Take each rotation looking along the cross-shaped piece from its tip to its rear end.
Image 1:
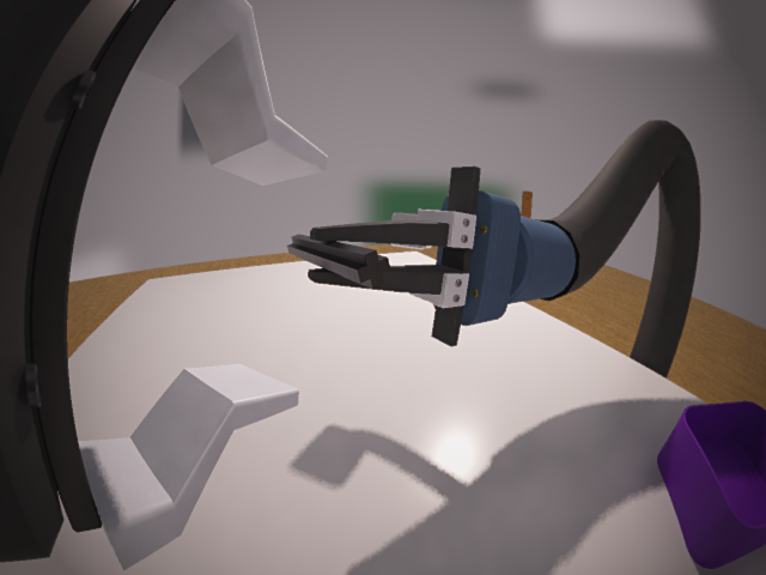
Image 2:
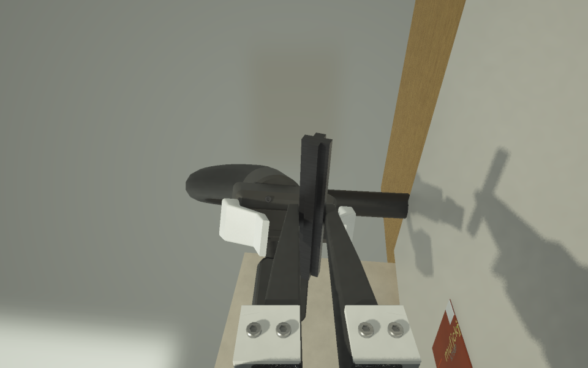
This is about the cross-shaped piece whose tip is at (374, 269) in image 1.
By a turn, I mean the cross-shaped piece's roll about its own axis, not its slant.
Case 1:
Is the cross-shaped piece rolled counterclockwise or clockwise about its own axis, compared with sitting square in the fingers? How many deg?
20° counterclockwise
